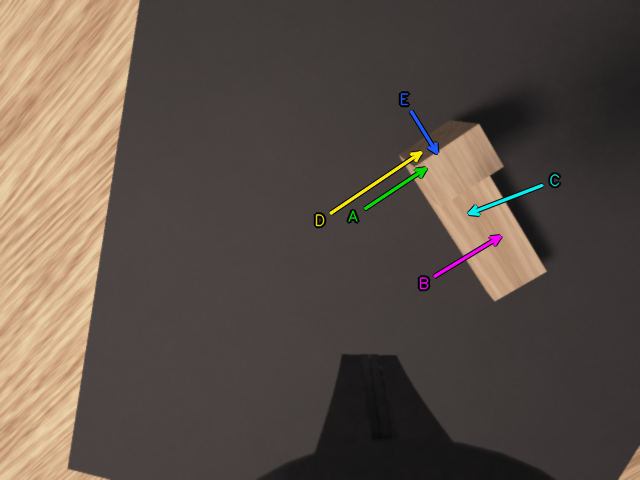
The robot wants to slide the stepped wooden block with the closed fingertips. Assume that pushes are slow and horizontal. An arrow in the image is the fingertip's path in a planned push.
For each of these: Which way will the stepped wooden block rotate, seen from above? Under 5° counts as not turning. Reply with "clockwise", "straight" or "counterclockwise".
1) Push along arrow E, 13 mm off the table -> straight
